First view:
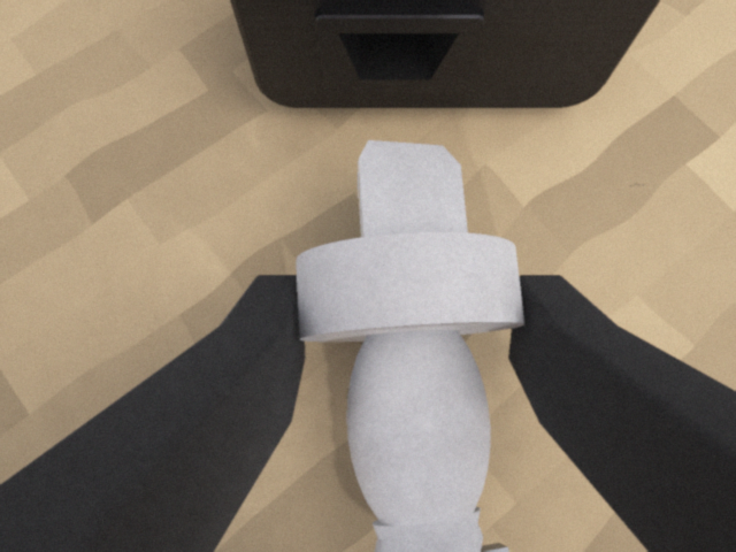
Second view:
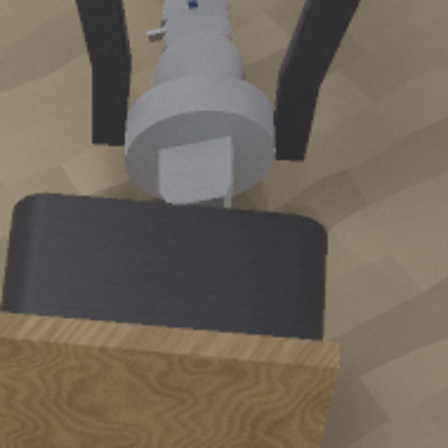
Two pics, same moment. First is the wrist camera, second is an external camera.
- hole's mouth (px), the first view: (396, 58)
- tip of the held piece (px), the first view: (398, 152)
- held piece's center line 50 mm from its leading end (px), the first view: (418, 404)
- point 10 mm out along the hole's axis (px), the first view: (397, 98)
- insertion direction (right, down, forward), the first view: [0.00, -0.96, 0.29]
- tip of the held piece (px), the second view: (200, 212)
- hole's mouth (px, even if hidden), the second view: (195, 276)
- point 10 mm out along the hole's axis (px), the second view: (197, 247)
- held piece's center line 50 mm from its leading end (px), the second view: (198, 90)
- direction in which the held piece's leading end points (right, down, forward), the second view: [-0.06, 0.78, -0.63]
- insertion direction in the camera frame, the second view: [-0.12, 0.84, -0.52]
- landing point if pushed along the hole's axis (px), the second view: (195, 276)
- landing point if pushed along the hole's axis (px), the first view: (396, 59)

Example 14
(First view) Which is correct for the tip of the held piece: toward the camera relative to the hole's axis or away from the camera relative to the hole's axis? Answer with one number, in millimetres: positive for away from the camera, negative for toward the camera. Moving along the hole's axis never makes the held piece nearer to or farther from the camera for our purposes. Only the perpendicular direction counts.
+0.3

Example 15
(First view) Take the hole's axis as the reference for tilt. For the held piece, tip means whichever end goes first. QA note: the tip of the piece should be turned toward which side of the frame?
Right

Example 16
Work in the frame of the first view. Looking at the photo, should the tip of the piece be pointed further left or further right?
It should be pointed further right.

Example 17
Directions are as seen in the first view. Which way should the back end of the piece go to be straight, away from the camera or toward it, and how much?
Toward the camera, 7 degrees.

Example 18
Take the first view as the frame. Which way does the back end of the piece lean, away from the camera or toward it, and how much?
Away from the camera, 7 degrees.

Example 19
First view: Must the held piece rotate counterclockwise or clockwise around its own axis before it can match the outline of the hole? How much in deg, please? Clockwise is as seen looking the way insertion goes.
counterclockwise, 18°

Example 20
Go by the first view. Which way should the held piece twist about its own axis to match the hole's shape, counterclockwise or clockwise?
counterclockwise

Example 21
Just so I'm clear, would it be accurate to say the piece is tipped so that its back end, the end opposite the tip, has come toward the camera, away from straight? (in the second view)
No

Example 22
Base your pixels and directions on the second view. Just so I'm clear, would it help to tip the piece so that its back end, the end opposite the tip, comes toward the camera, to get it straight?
Yes

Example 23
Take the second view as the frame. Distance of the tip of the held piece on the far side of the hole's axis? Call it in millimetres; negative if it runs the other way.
+0.3
